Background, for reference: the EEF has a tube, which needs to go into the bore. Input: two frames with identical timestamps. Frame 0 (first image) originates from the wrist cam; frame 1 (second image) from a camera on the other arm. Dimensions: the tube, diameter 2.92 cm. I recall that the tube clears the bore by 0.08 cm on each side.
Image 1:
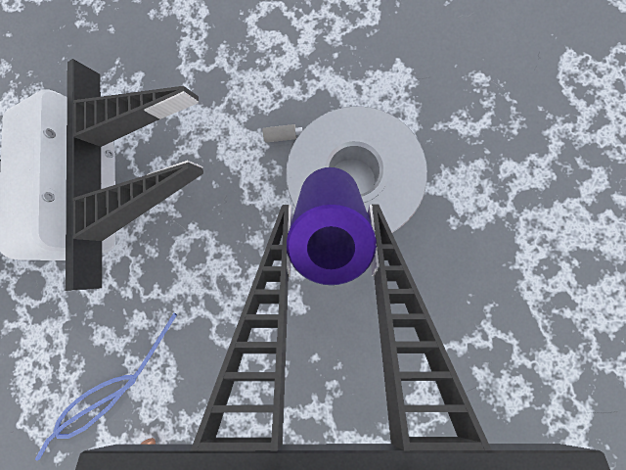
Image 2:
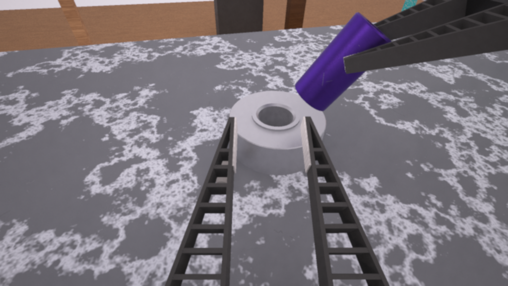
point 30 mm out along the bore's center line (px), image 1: (358, 148)
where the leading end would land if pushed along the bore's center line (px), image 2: (304, 127)
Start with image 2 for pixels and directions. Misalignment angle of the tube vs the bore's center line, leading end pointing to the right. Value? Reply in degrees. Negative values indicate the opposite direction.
-31
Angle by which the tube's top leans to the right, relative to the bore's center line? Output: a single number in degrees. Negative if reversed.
31
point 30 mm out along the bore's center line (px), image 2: (279, 83)
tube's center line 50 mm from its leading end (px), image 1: (330, 239)
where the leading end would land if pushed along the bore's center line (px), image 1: (330, 208)
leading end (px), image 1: (329, 196)
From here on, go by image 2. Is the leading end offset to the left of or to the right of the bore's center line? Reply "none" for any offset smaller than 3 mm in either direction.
right
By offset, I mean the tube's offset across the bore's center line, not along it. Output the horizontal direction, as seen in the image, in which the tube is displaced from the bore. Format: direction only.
right
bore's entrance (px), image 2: (275, 114)
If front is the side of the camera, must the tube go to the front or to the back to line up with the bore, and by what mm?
To the back, 12.5 mm.
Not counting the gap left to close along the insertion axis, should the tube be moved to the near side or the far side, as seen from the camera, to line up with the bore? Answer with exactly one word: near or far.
far
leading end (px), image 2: (310, 96)
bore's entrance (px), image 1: (354, 169)
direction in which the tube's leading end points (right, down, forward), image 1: [0.05, -0.41, 0.91]
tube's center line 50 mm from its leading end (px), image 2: (366, 37)
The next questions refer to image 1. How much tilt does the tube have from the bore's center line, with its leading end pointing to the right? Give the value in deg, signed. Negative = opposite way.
-4
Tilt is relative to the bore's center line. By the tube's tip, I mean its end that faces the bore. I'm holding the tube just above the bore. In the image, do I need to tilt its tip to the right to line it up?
Yes
